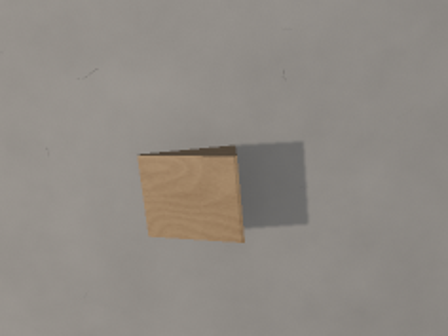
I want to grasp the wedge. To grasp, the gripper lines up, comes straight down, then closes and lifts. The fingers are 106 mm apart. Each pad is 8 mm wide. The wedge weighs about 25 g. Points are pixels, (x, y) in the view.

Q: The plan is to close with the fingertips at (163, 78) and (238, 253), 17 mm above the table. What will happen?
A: It's held firmly, and lifts cleanly.
